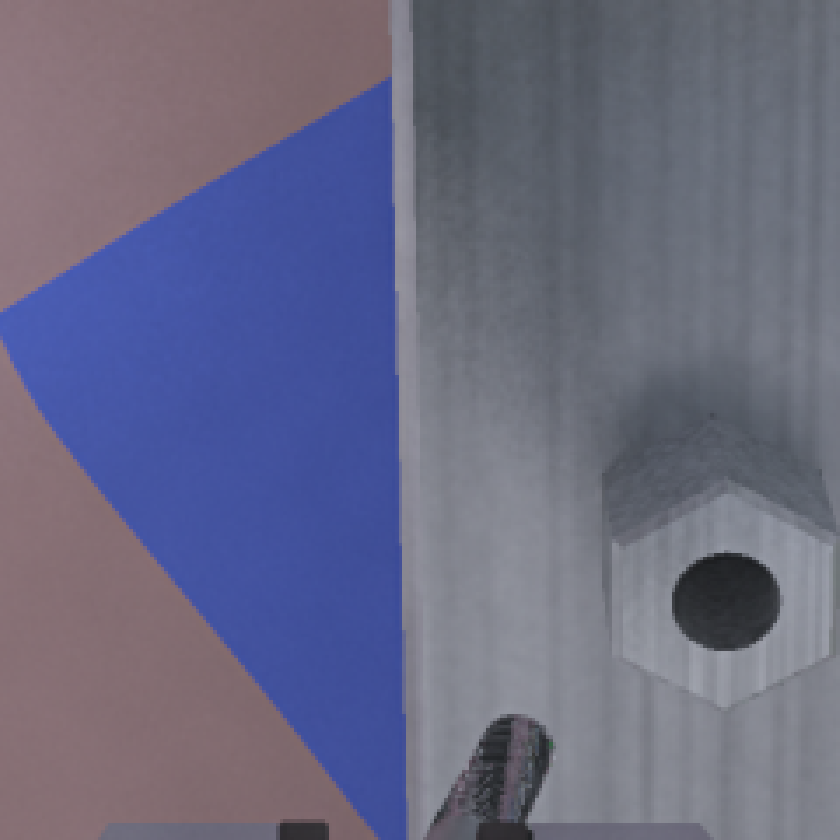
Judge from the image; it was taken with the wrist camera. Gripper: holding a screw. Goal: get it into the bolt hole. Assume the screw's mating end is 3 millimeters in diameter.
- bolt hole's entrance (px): (726, 601)
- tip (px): (518, 749)
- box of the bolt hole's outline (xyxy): [671, 552, 781, 650]
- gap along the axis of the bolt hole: 7.3 mm
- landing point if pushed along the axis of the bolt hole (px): (511, 659)
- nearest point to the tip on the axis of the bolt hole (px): (745, 689)
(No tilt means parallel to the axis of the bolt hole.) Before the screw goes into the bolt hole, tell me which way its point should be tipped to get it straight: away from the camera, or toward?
Toward
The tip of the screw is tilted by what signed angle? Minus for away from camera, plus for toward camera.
-15.0°
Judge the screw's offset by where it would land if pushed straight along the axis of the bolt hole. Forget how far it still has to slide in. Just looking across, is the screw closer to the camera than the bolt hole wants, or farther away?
farther away
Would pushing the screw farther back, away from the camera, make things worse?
Yes
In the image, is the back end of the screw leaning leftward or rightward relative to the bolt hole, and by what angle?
Leftward, 8.8°
